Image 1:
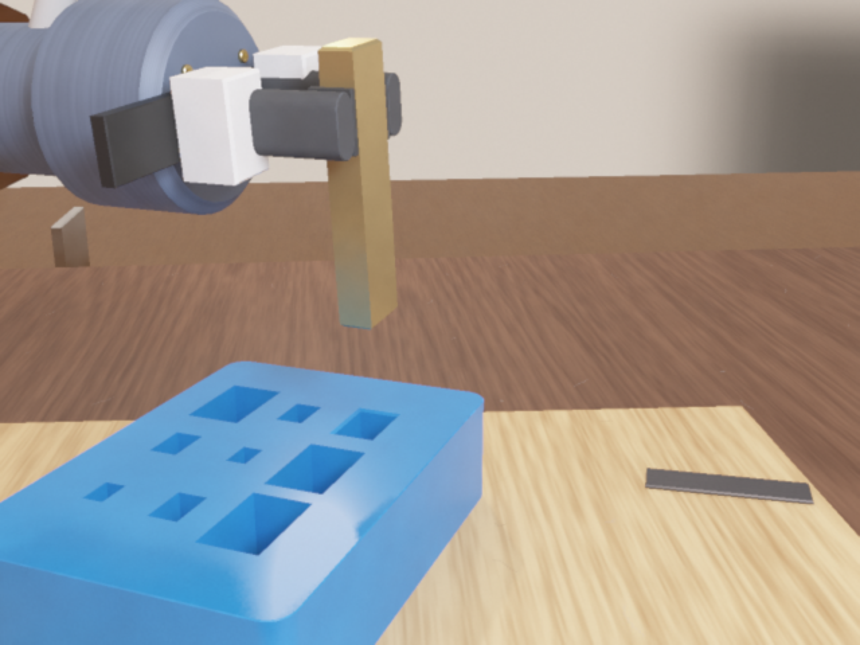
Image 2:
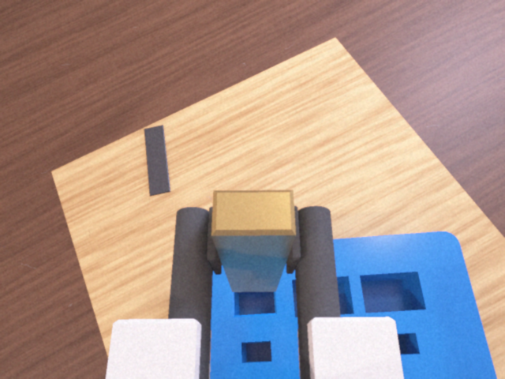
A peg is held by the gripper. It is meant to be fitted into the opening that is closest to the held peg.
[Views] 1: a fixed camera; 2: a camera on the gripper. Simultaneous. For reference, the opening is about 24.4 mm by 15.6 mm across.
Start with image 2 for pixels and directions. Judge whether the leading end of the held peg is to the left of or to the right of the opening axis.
Right
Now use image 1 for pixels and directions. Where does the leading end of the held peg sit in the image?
(369, 318)
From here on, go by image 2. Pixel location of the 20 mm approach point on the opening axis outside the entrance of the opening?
(250, 295)
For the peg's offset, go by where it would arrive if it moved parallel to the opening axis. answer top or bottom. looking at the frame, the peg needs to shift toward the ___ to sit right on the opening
bottom
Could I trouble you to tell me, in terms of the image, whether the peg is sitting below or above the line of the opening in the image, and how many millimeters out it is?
Above, 4.8 mm
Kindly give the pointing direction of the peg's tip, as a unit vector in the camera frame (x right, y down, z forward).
[0.00, 0.39, 0.92]
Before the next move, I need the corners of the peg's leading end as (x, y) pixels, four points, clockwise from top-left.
(235, 269), (272, 268), (273, 289), (234, 289)
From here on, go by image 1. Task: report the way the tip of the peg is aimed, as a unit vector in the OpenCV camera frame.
[0.04, 0.92, 0.39]
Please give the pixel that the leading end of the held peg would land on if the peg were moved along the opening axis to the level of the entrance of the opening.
(371, 429)
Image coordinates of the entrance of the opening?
(365, 423)
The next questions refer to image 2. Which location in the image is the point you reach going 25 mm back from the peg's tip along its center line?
(253, 268)
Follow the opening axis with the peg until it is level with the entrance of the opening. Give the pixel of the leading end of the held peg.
(261, 292)
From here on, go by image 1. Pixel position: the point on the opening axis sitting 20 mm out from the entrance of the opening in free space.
(364, 374)
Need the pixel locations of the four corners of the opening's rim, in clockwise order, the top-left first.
(332, 432), (360, 409), (397, 414), (371, 439)
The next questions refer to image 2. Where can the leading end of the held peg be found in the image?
(254, 279)
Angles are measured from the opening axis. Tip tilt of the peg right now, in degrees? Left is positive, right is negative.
+6°
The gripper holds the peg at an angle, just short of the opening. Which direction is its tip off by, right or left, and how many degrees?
Left, 6 degrees
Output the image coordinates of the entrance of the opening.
(254, 300)
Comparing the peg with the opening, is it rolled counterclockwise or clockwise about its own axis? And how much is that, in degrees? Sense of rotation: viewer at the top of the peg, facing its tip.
Clockwise, 2 degrees
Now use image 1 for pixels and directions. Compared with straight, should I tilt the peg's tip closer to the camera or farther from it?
Closer to the camera.
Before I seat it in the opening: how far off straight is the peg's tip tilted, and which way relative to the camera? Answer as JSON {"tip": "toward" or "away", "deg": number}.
{"tip": "away", "deg": 5}
